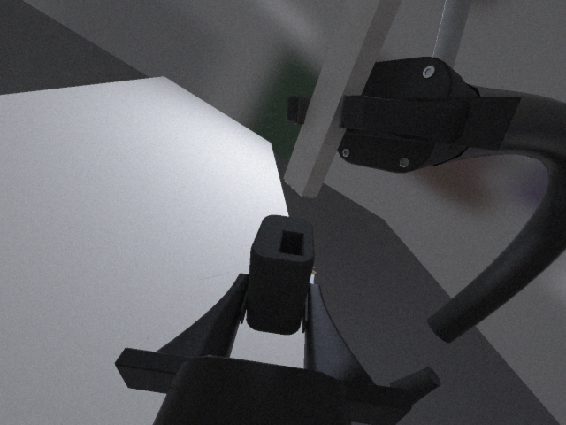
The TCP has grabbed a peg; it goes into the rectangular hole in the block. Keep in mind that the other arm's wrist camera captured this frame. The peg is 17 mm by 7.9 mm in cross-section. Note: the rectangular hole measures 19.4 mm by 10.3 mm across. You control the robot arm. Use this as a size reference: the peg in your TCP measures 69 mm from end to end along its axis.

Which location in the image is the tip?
(298, 190)

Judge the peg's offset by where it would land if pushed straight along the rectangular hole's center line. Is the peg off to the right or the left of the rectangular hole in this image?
The left

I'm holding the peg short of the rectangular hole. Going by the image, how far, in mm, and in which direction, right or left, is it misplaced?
0.7 mm, left

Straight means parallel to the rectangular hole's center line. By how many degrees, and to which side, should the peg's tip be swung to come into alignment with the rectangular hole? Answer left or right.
12 degrees, right

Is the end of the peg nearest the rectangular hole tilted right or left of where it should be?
left

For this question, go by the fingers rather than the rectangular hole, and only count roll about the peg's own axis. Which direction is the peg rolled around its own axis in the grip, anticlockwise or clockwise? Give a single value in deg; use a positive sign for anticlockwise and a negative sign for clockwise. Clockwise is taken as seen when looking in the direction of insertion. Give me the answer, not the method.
-14

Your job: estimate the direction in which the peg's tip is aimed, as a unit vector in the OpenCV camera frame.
[-0.34, 0.85, 0.41]

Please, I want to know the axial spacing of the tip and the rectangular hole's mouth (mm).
24.4 mm

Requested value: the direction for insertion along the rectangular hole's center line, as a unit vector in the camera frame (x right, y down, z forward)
[-0.13, 0.90, 0.42]

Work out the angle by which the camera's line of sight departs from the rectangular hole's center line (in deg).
59 degrees

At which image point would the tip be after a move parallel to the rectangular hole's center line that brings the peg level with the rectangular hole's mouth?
(291, 237)

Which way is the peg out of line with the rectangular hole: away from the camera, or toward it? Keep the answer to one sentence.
It is out of line away from the camera.

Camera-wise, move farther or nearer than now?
Nearer

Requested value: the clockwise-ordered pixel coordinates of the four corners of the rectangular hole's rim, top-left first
(283, 230), (303, 233), (302, 255), (279, 251)

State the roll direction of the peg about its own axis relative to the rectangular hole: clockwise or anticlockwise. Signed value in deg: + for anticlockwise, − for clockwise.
33
